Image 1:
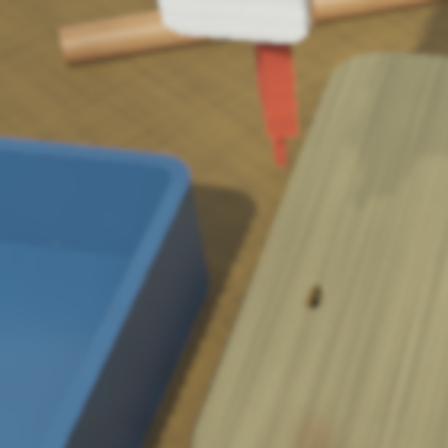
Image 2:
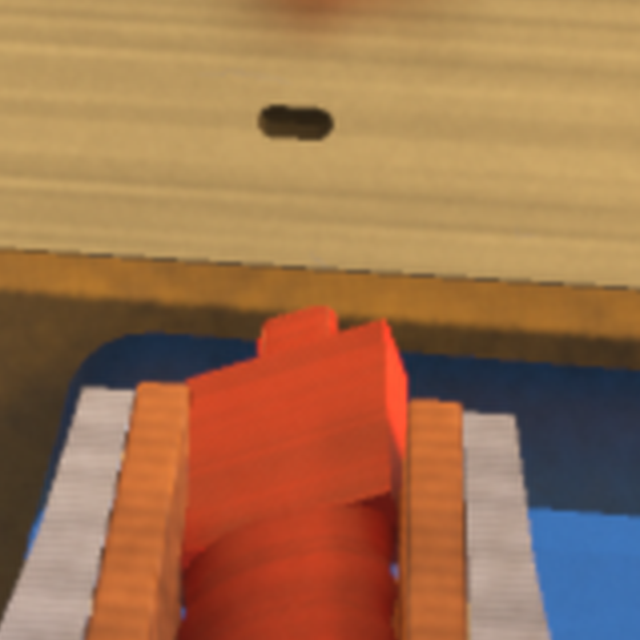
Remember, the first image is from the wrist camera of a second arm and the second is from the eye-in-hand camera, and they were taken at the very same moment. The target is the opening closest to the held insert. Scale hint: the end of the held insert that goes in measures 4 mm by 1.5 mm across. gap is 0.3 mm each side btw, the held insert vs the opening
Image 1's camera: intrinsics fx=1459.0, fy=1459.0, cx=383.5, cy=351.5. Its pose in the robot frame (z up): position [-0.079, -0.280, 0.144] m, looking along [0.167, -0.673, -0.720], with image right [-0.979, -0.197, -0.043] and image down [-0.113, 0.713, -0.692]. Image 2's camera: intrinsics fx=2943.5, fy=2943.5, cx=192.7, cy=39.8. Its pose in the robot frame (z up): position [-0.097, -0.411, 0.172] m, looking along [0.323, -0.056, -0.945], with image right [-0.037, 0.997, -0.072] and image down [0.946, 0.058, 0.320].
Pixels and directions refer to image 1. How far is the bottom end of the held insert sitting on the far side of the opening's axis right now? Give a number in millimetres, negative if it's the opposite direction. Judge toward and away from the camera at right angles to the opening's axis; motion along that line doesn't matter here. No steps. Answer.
-1
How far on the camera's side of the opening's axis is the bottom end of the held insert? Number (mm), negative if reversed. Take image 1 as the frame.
1
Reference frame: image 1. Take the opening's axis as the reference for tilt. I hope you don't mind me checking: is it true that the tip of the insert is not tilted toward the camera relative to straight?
Yes
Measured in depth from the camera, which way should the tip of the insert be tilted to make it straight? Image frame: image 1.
Toward the camera
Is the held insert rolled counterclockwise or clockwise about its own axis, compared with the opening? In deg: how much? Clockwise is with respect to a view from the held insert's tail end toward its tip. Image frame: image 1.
counterclockwise, 21.7°
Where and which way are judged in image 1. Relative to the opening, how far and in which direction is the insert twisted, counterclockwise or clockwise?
It's twisted 21.7° counterclockwise.
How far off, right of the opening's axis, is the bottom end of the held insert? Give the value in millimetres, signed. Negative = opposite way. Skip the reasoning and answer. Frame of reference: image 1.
-2
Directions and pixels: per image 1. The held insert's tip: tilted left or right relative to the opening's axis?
left
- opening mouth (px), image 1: x=314, y=297
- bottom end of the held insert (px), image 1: x=280, y=156
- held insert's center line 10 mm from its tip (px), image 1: x=275, y=89
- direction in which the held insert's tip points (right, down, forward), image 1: [0.01, 0.67, 0.74]
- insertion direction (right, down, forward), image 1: [0.04, 0.69, 0.72]
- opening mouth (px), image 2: x=295, y=122
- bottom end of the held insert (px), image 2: x=298, y=324
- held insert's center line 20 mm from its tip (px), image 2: x=291, y=493
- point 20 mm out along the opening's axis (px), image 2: x=280, y=255
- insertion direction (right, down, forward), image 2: [0.07, -0.32, 0.94]
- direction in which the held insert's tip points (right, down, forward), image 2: [0.05, -0.28, 0.96]
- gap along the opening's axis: 24 mm
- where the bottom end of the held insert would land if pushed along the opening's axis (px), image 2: x=314, y=154
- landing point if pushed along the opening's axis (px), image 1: x=298, y=301
